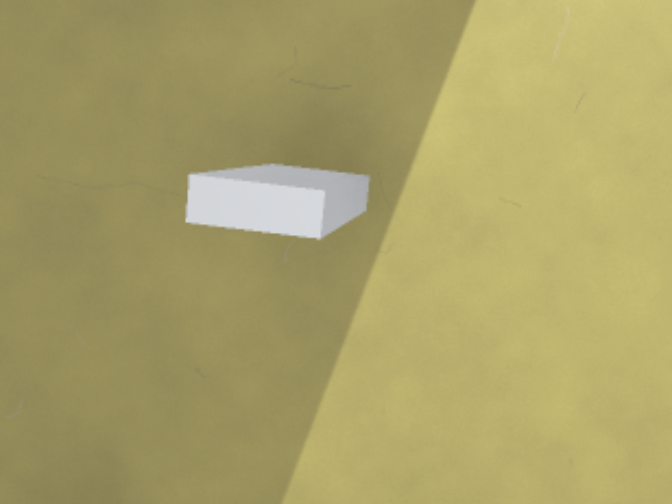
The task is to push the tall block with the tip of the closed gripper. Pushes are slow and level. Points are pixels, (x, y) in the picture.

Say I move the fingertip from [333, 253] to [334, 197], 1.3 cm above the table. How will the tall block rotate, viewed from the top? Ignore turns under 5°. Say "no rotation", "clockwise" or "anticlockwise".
anticlockwise
